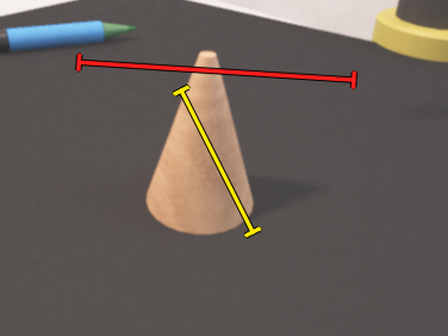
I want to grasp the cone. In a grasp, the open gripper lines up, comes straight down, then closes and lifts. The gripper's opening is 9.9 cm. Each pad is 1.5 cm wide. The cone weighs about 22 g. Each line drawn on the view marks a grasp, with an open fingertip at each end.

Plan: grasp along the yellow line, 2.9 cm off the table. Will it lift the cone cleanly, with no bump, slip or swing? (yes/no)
yes
